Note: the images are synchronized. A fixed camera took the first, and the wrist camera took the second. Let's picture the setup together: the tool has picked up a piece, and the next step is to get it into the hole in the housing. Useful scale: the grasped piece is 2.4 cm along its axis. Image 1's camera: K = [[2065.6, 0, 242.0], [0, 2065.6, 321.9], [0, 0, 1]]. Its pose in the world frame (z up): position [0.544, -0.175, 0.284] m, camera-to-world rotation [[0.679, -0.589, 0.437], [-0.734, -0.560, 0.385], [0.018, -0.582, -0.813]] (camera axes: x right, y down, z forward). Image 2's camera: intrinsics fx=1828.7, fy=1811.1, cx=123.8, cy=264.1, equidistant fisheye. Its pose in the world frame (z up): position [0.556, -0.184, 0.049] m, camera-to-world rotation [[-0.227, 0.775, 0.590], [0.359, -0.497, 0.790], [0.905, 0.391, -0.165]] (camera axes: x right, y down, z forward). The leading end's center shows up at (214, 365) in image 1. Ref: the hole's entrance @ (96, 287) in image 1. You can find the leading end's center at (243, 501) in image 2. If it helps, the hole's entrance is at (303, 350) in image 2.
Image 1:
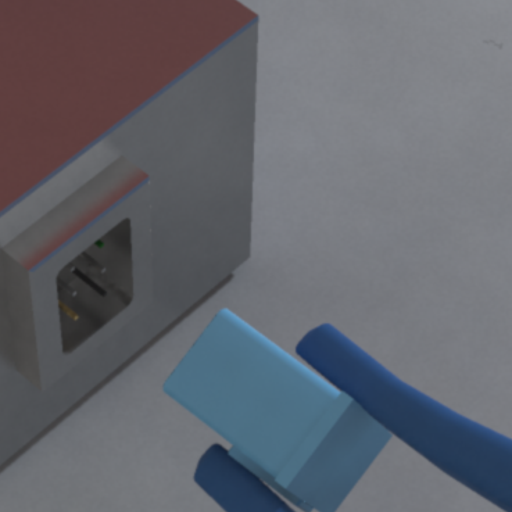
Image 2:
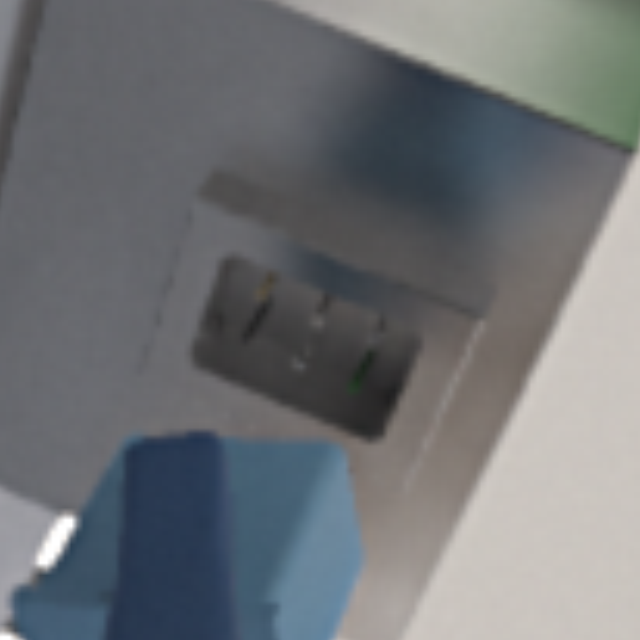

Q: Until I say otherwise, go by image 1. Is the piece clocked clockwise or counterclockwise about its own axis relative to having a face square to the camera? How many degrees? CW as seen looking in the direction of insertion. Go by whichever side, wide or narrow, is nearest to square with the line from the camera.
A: Clockwise, 1 deg

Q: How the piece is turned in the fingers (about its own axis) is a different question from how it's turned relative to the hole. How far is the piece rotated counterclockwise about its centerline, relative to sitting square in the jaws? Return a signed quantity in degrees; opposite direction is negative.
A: 0

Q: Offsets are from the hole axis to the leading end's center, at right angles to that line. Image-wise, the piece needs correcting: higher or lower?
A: Lower

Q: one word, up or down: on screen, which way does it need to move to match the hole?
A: down

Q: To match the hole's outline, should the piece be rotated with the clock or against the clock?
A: with

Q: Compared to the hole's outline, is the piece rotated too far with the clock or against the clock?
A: against

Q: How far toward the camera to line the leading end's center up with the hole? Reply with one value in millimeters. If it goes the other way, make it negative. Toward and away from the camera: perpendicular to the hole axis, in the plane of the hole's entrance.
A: -0.8

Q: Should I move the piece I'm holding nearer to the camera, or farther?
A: I should move it farther.

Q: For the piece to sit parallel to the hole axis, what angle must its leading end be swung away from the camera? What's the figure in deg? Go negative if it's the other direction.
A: -1

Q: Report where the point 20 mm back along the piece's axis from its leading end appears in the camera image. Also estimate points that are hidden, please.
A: (319, 444)

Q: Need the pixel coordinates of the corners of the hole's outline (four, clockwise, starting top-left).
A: (55, 273), (130, 214), (133, 301), (63, 359)

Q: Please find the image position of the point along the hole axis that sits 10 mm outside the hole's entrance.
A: (144, 326)

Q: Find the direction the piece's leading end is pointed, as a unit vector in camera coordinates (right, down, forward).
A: [-0.74, -0.54, 0.40]

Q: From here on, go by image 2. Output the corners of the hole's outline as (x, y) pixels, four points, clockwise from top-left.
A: (224, 249), (427, 336), (378, 446), (186, 363)

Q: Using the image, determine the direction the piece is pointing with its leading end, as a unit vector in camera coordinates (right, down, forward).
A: [0.34, -0.51, 0.79]

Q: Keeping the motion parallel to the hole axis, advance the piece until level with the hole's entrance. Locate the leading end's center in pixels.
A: (314, 366)

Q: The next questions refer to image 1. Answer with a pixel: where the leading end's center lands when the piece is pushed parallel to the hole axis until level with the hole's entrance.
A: (102, 276)

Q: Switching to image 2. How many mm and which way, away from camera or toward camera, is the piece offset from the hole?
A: 1.2 mm away from the camera.

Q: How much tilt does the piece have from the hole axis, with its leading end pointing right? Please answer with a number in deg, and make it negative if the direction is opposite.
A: -1
